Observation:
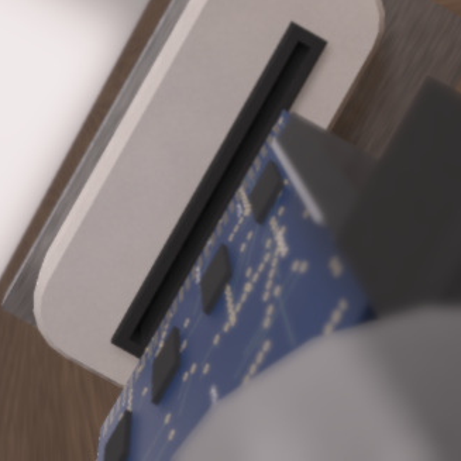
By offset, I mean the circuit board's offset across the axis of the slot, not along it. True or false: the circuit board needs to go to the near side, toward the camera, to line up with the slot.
True
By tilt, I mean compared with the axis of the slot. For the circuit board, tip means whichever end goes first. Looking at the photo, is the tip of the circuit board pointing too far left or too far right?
It's pointing too far right.
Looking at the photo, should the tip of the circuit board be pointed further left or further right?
It should be pointed further left.
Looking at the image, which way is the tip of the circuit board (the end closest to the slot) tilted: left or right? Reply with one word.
right
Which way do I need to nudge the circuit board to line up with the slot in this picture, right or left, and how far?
Right, 6.7 mm
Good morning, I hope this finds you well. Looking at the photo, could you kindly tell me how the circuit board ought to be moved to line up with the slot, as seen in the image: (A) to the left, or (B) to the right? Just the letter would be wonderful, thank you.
B
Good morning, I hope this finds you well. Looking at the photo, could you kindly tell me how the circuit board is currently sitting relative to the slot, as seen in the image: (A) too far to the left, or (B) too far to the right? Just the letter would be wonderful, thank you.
A
